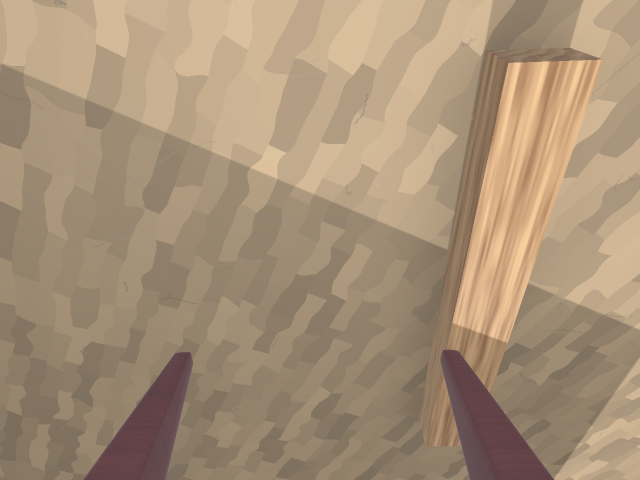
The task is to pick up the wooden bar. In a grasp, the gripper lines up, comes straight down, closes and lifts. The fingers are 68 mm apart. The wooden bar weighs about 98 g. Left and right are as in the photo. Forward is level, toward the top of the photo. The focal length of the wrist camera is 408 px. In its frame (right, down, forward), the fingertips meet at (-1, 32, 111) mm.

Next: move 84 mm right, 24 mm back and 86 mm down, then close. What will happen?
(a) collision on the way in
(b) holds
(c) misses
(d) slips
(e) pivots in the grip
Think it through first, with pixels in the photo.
Open fingertips: (420, 245) and (560, 244)
Their height above the table: 7 mm
Way in: clear.
The fingers overlap it by 15 mm from their tips.
Width at the pads: 30 mm
Once gripped, the pads press on it head-on.
Weight: about 98 g
Center of mass: (477, 302), 33 mm horizontally from the middle of where it's gripped
The pads can hold that.
Answer: b

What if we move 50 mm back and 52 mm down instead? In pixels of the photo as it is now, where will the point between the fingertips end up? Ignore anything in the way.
(316, 336)

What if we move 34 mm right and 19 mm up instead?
(460, 420)
